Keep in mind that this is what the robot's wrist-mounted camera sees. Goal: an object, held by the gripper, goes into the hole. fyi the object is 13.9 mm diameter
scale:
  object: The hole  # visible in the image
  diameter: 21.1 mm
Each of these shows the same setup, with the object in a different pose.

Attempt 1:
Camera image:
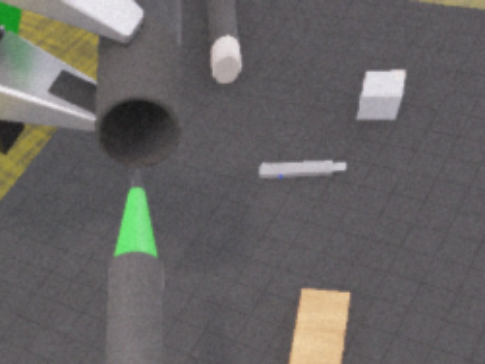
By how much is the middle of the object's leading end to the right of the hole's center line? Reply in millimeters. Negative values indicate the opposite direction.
0.0
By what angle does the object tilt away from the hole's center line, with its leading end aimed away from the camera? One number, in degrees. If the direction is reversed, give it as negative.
0
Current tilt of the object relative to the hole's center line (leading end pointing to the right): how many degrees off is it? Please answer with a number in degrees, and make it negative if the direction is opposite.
0

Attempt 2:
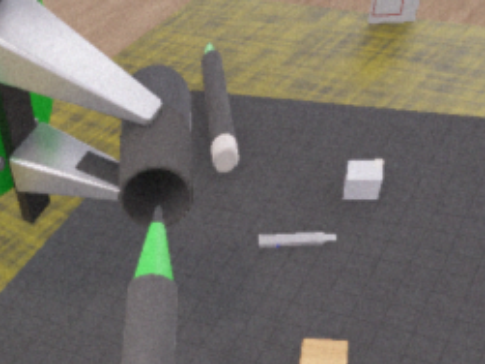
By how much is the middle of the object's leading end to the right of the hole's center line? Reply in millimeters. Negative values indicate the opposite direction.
+0.8
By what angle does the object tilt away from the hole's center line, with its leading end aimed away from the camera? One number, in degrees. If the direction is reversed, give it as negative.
-1
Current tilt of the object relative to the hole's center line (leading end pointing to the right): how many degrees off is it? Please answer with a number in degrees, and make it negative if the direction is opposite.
+3

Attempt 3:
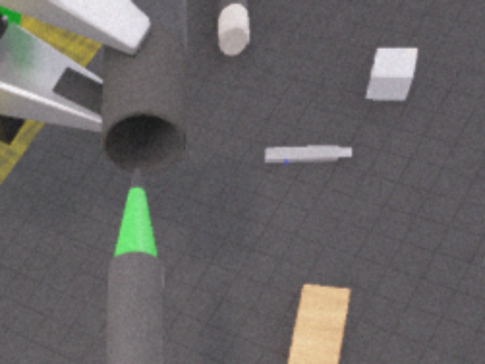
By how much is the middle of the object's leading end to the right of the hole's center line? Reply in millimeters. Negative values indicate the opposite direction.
-1.6
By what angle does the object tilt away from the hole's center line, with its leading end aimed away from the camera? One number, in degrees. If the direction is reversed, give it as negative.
+5
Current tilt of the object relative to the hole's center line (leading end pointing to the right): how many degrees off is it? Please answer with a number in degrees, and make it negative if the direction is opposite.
0

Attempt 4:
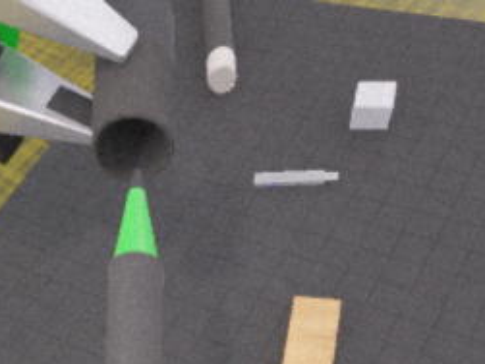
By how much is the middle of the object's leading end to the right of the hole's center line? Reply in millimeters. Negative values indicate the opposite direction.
+1.3
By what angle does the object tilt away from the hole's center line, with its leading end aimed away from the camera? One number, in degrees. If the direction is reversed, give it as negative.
0
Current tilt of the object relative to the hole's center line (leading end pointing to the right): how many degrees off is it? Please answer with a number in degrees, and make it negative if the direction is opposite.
0
